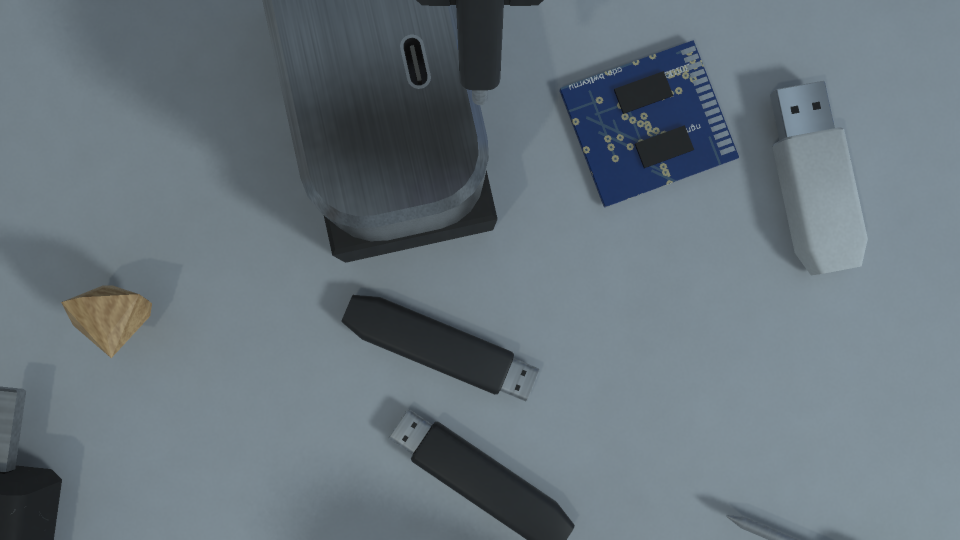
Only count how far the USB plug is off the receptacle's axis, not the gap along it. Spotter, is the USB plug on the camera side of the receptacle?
Yes
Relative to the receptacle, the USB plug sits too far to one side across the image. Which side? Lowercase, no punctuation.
right
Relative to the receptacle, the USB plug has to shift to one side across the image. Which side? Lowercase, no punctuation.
left
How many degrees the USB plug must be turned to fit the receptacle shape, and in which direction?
13° counterclockwise
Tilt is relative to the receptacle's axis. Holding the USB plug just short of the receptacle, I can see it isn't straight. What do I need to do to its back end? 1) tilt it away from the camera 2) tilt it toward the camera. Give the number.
2
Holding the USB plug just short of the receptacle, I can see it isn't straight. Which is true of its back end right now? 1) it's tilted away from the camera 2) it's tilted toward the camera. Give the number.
1
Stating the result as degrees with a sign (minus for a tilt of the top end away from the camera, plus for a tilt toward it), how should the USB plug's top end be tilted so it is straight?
+12°
